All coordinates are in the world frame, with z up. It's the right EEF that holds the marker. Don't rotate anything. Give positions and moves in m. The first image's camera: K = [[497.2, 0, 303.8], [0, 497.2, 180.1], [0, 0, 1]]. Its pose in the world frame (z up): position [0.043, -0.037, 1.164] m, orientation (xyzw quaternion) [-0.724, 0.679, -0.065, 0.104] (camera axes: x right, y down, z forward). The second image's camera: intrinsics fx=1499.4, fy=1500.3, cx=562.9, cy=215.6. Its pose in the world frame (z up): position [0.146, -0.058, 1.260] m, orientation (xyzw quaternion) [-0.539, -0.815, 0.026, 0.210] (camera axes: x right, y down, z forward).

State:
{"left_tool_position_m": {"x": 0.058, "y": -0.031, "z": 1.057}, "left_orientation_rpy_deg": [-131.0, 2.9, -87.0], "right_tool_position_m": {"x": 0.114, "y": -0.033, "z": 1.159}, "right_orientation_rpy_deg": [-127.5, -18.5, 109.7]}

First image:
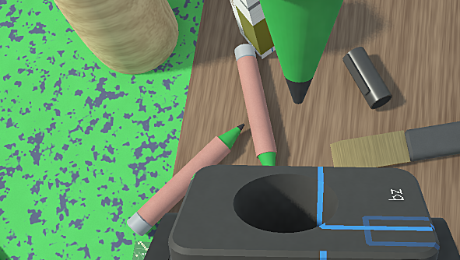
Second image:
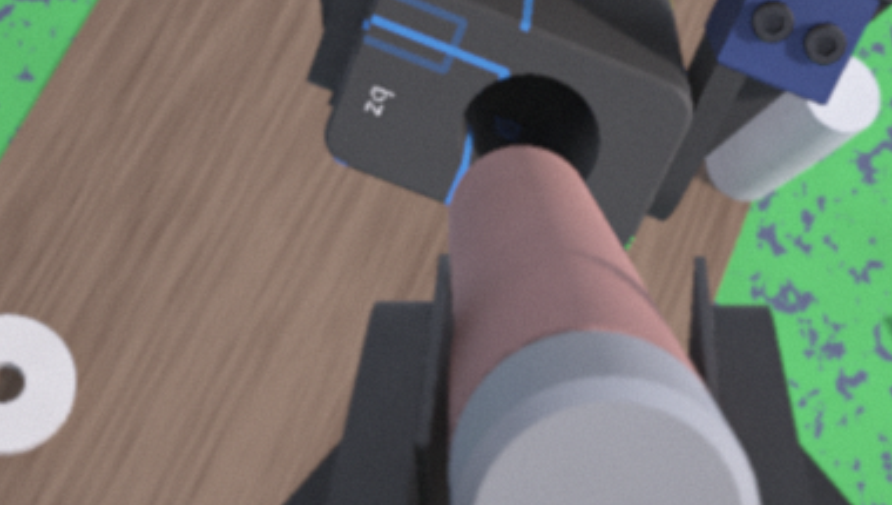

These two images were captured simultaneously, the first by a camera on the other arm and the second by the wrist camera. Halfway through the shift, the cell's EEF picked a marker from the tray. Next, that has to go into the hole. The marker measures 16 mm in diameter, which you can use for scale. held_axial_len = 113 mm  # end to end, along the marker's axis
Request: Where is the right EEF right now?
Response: {"x": 0.114, "y": -0.033, "z": 1.159}
